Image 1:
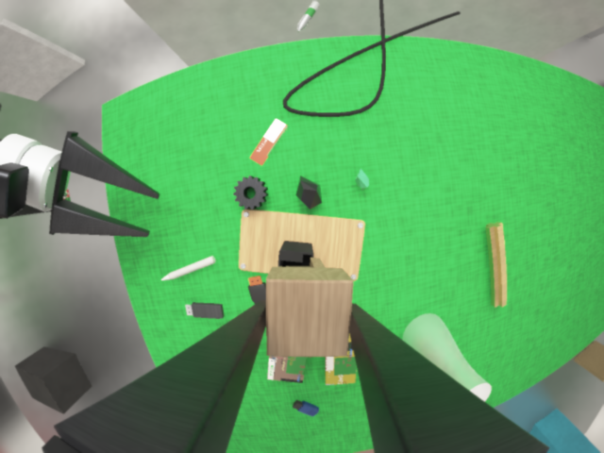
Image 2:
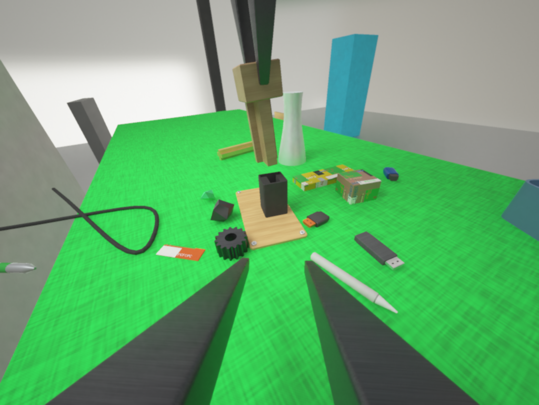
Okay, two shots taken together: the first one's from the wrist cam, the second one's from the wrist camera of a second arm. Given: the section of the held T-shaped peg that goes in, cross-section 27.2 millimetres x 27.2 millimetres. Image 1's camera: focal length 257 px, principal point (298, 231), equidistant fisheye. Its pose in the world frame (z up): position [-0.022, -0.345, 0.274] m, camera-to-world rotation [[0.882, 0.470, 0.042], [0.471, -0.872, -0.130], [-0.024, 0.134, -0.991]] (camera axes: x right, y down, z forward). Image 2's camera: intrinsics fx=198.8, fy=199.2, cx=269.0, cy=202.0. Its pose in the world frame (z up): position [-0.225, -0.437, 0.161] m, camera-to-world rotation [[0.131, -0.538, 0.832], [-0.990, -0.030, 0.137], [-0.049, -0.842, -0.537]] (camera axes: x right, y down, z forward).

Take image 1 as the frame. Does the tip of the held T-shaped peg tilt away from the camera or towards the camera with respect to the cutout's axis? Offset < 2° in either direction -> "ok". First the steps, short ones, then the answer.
Tip at (302, 273)
50 mm back along its center line: (304, 290)
If it were straight, that would be at (301, 296)
The difference has a component of 6.4 px towards the camera
At about 1.45 px/mm, that's 6.4 / 1.45 = 4.4 mm
Its back end leans asin(4.4 / 50) = 5° that way, so its tip points away from the camera
Final answer: Away

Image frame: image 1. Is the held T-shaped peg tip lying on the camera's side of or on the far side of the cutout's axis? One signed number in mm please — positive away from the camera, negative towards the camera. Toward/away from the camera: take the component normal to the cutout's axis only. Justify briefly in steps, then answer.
Image 1: tip at (302, 273), cutout at (294, 268)
Image 2: tip at (269, 162), cutout at (272, 177)
Let g be the gap along the axis, d the offset away from image 1's camera, and s the offset to the right in image 1
s ≈ 6.8 mm
In image 1 it looks 3.5 mm out along the axis: 0.28 g + 0.96 d - 0.05 s = 3.5
In image 2 it looks 19.0 mm out along the axis: 0.9 g + 0.11 d + 0.41 s = 19.0
Solving: g = 18.2 mm, d = -1.3 mm
Final answer: -1.3

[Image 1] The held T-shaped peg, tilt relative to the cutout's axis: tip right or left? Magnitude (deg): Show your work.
Tip at (302, 273)
50 mm back along its center line: (304, 290)
If it were straight, that would be at (301, 296)
The difference has a component of 2.5 px right
At about 1.58 px/mm, that's 2.5 / 1.58 = 1.6 mm
Its back end leans asin(1.6 / 50) = 2° that way, so its tip points left
Final answer: 2° left

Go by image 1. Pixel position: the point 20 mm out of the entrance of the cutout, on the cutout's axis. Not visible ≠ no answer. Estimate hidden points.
(294, 275)

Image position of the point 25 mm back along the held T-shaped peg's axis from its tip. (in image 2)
(266, 141)

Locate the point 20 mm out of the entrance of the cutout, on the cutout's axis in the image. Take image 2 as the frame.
(271, 162)

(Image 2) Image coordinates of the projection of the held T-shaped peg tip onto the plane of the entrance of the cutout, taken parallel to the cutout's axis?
(269, 175)

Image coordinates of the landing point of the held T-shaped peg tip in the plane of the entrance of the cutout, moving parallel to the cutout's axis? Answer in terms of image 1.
(302, 267)

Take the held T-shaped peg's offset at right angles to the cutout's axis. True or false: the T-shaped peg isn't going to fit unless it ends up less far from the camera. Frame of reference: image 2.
True

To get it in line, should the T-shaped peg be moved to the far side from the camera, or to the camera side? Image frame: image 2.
To the camera side, 6.3 mm.
